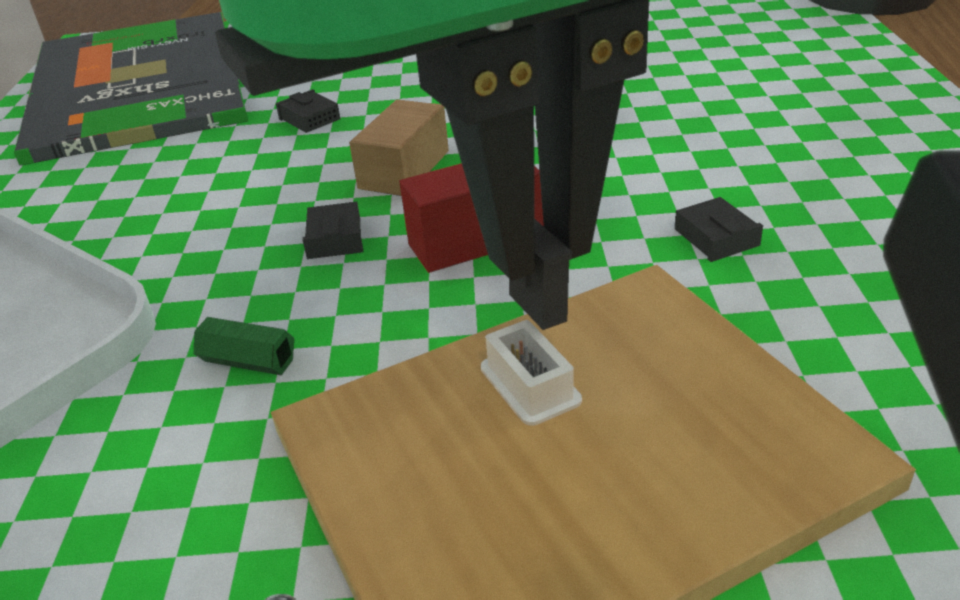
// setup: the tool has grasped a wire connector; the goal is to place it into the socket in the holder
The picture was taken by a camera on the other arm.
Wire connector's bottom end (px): (537, 308)
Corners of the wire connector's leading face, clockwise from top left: (509, 295), (532, 287), (567, 322), (542, 331)
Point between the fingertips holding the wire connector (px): (539, 258)
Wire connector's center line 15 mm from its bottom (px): (537, 262)
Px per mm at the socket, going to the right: 3.9
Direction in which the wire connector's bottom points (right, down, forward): [0.03, 0.80, 0.59]
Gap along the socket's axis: 2 mm
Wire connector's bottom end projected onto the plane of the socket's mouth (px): (537, 315)

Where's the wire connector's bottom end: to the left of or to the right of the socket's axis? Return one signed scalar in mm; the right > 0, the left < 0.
3

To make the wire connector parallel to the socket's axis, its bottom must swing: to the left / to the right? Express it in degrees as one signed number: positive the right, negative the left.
2

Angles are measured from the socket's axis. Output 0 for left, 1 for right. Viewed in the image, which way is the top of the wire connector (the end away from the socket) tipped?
1

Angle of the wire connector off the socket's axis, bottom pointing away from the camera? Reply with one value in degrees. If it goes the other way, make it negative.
-1

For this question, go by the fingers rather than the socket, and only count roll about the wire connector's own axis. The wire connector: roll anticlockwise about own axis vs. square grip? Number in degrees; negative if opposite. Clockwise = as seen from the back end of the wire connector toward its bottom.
0

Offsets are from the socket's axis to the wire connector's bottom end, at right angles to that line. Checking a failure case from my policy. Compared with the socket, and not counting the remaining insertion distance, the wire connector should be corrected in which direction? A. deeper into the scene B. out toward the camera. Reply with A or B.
B
